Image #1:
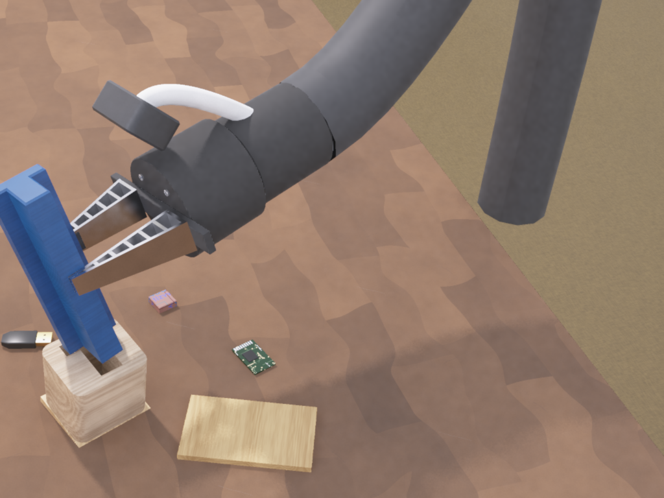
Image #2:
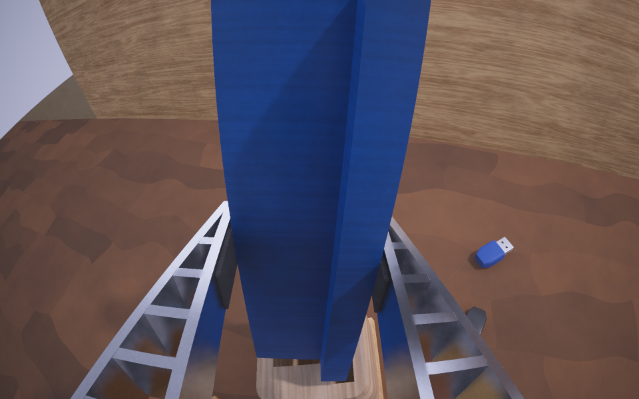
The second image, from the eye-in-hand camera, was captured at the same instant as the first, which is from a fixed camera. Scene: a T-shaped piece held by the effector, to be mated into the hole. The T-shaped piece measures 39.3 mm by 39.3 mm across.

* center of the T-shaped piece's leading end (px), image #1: (100, 345)
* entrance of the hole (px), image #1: (97, 352)
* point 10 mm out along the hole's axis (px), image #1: (97, 343)
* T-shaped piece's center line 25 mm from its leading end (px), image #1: (87, 320)
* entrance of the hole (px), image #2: (311, 347)
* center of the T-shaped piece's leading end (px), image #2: (300, 344)
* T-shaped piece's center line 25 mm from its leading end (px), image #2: (301, 315)
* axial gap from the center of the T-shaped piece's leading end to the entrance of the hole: 9.3 mm
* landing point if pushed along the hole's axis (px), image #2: (306, 349)
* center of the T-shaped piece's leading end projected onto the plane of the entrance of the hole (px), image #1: (100, 353)

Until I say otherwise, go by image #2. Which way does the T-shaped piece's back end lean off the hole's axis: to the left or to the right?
right

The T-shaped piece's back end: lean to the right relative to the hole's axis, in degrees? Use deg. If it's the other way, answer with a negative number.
18

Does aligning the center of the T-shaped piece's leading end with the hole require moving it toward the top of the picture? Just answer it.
yes

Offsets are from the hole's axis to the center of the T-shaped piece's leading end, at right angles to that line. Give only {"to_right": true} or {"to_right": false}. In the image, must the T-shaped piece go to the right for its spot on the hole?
{"to_right": true}

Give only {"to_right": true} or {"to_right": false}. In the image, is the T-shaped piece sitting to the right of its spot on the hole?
{"to_right": false}

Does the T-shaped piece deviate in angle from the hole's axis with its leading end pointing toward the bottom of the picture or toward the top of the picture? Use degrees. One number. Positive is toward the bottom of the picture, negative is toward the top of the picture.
12

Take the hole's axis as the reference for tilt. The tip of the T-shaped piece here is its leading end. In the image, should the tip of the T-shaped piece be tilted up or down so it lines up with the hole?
up
